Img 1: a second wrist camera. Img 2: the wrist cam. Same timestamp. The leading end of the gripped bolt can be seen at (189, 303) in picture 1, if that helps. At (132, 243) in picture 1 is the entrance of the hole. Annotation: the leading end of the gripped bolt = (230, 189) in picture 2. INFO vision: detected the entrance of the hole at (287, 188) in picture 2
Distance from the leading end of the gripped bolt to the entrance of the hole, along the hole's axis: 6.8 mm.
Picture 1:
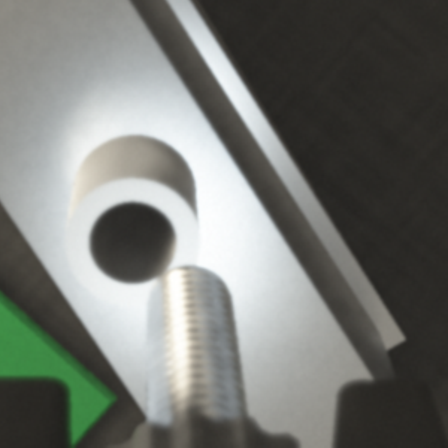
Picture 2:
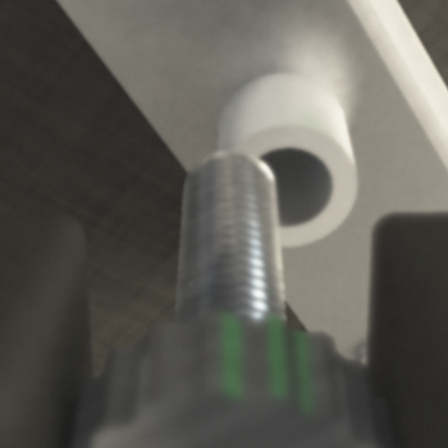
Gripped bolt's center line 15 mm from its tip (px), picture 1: (194, 380)
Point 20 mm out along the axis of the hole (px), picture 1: (129, 333)
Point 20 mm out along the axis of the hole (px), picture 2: (297, 288)
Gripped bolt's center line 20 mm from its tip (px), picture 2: (230, 297)
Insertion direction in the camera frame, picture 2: [-0.02, -0.57, 0.82]
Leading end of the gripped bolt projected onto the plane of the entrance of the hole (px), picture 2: (230, 158)
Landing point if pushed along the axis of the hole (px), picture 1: (188, 273)

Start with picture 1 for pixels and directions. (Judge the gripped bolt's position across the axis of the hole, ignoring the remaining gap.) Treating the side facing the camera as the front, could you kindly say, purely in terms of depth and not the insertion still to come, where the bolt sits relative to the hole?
Behind it

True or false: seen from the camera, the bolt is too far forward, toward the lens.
False

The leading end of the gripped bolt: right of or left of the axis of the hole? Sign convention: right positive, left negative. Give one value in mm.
7

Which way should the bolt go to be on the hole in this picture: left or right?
left

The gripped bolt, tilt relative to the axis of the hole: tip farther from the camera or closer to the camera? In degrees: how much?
0°

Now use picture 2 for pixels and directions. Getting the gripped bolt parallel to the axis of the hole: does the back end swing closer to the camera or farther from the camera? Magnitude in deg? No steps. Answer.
0°
